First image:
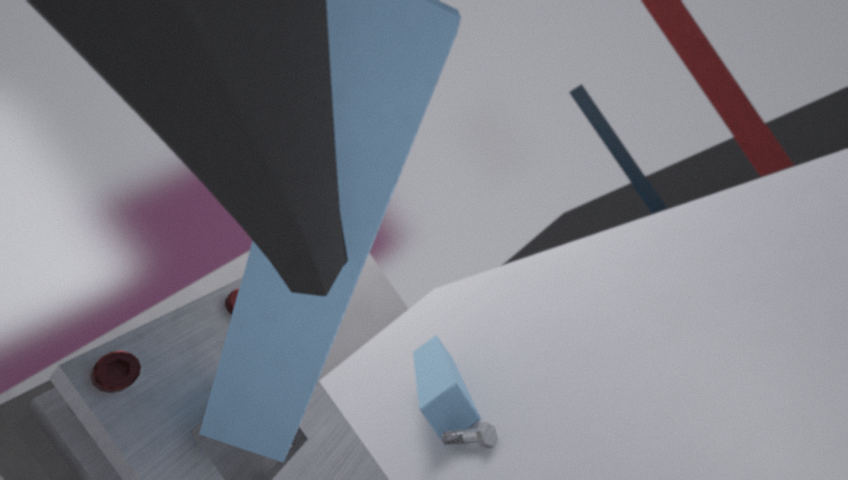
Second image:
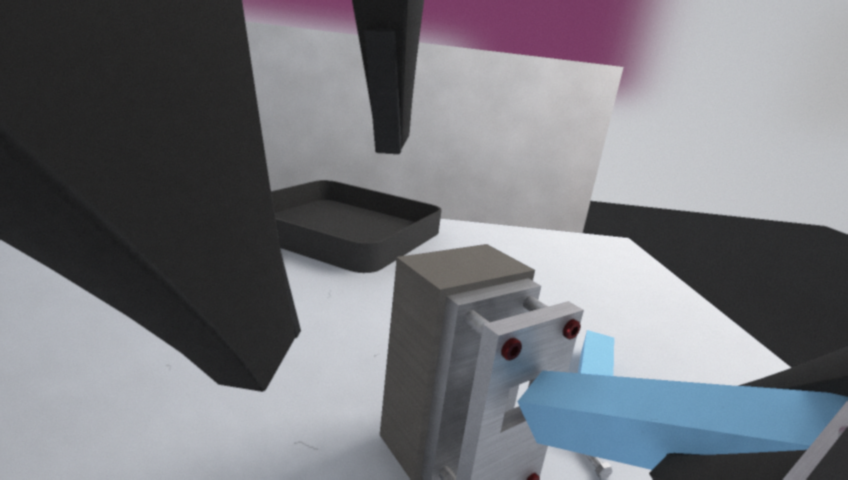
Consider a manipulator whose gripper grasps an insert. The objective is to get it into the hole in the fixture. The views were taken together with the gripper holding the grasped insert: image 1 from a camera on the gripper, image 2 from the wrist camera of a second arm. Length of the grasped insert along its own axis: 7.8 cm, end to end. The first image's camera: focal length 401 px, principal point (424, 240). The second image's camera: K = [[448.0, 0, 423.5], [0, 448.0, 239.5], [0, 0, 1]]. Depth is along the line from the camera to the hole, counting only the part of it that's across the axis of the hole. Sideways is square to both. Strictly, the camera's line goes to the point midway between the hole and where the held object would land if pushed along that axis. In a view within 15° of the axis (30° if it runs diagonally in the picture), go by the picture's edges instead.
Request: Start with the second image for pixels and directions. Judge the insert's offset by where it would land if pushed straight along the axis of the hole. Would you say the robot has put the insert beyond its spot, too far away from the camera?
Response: No
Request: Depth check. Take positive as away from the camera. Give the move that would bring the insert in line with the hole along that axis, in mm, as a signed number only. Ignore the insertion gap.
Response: +2
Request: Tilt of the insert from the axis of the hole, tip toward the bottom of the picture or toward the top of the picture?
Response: Down
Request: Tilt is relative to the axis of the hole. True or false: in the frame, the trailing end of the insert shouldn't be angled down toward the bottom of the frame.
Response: False
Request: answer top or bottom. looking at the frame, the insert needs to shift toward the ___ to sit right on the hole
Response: bottom
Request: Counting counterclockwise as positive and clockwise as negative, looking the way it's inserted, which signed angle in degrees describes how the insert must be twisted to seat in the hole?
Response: -19°
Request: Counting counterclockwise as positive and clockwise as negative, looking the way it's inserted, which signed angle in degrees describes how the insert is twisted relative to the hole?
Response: 19°
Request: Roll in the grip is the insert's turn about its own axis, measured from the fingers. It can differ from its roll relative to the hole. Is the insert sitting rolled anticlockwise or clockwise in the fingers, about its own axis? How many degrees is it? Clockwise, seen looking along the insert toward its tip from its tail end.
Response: Anticlockwise, 2 degrees
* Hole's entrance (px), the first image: (254, 435)
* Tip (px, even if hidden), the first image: (259, 417)
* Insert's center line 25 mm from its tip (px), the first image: (294, 317)
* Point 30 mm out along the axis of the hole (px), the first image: (345, 391)
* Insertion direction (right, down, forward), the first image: [-0.71, 0.49, 0.51]
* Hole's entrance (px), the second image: (524, 402)
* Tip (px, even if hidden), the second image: (537, 405)
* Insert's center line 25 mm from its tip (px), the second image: (612, 417)
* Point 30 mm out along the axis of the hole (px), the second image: (602, 470)
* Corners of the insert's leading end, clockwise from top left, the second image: (540, 373), (556, 409), (535, 439), (517, 401)
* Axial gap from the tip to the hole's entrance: 5 mm
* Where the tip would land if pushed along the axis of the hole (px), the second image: (526, 395)
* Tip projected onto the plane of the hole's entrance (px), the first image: (246, 424)
